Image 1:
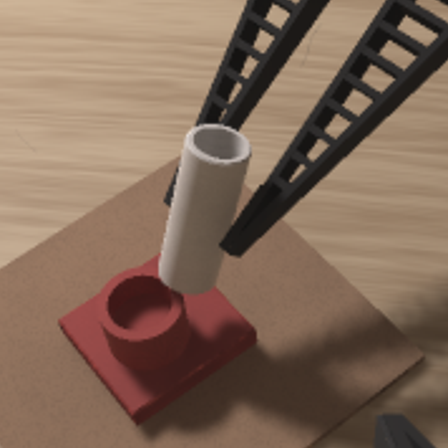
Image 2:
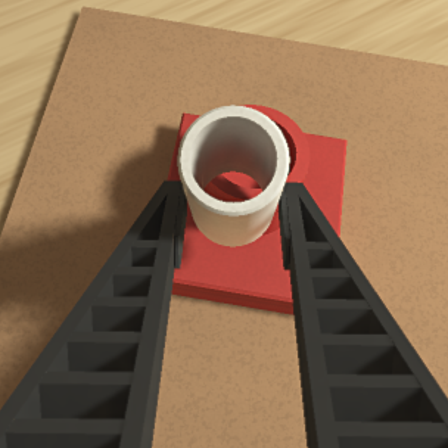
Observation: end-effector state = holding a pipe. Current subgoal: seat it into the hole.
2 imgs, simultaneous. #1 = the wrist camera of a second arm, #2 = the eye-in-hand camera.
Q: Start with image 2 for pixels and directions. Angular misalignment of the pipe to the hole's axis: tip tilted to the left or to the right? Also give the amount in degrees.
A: Right, 1°
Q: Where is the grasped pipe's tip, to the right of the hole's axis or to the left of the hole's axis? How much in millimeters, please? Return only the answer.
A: Left, 3.0 mm
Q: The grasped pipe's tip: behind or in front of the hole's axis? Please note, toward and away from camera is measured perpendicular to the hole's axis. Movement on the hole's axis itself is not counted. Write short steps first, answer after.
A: Image 2: tip at [232, 204], hole at [254, 150]
Image 1: tip at [188, 272], hole at [139, 302]
Let g be the gap along the axis, d the offset away from image 2's camera, and s the offset to the right in image 2
s ≈ -3.0 mm
In image 2 it looks -13.5 mm out along the axis: 0.53 g + 0.85 d + 0.01 s = -13.5
In image 1 it looks 5.1 mm out along the axis: 0.58 g - 0.29 d + 0.76 s = 5.1
Solving: g = 3.7 mm, d = -18.1 mm
So: In front
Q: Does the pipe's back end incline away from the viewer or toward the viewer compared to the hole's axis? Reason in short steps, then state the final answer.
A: If it were straight, the pipe would be seen about 28° from end-on
It's seen about 9° from end-on
Its back end leans 28 - 9 = 19° toward the viewer, so its tip points away from the viewer
So: Toward
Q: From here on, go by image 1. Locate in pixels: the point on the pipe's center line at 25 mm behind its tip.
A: [201, 215]
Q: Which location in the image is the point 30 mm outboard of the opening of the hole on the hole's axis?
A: [124, 247]
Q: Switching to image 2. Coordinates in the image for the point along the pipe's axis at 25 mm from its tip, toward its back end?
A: [233, 186]
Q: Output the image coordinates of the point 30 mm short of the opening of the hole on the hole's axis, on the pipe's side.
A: [266, 81]
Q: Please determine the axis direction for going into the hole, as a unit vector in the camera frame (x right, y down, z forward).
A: [-0.08, 0.61, 0.79]
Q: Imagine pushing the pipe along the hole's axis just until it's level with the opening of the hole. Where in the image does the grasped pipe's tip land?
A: [231, 211]
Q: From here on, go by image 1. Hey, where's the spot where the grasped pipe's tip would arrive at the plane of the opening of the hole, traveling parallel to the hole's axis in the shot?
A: [189, 278]
